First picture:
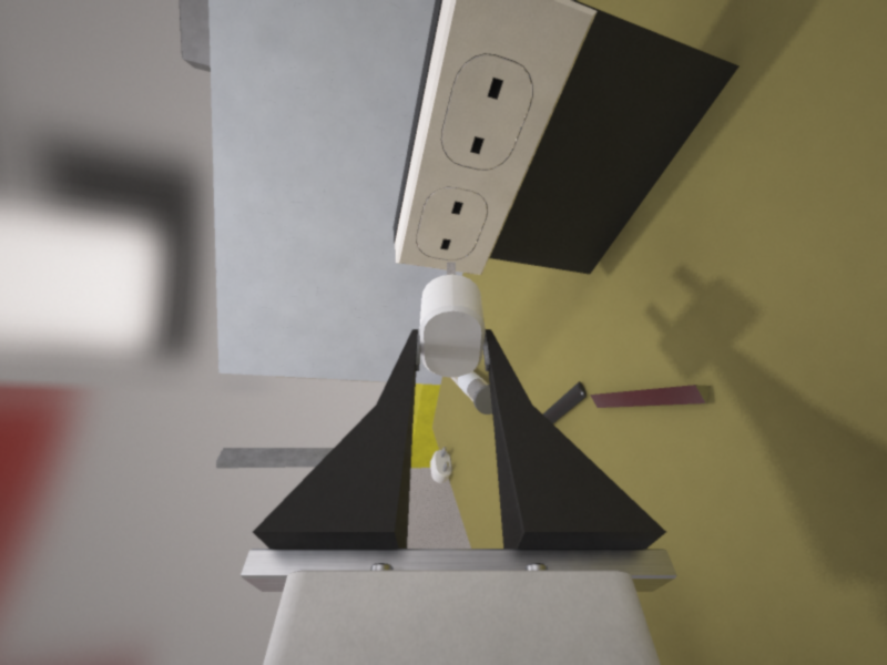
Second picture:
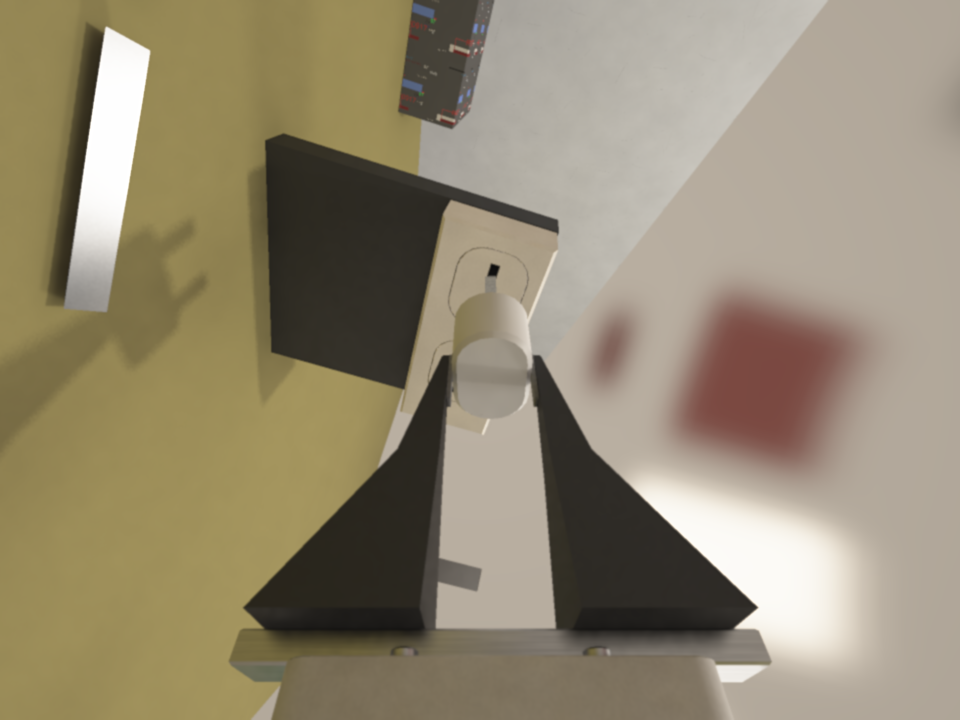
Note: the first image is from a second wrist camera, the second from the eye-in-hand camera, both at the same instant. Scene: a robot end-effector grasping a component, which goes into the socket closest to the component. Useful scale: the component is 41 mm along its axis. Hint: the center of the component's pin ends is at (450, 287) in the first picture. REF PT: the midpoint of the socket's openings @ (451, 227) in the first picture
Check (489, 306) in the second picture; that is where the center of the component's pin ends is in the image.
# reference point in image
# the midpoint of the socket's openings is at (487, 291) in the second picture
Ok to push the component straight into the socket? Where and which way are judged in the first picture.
Not yet. Swing the component's rear end 5° to the right and 7° further from the camera, pivoting on its leading end. Roll it 15° clockwise, as seen from its rear end. Shift the component 7 mm to the right and 10 mm nearer to the camera. Then slide it straight in.

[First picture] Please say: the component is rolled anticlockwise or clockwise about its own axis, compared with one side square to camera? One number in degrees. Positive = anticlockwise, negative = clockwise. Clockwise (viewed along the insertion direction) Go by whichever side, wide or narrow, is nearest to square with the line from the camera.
-2
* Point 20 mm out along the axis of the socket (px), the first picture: (456, 249)
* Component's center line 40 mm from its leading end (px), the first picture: (452, 344)
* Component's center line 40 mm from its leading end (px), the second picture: (491, 379)
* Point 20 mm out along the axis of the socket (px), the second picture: (482, 312)
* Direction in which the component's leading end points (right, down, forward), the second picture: [0.00, -0.68, 0.74]
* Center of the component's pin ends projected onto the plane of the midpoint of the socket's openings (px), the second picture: (497, 269)
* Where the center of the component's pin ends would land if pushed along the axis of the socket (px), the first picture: (442, 245)

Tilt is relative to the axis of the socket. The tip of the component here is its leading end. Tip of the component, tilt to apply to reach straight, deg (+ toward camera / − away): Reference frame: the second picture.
-5°

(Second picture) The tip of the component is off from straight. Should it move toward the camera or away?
away

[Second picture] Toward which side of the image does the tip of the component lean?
Left
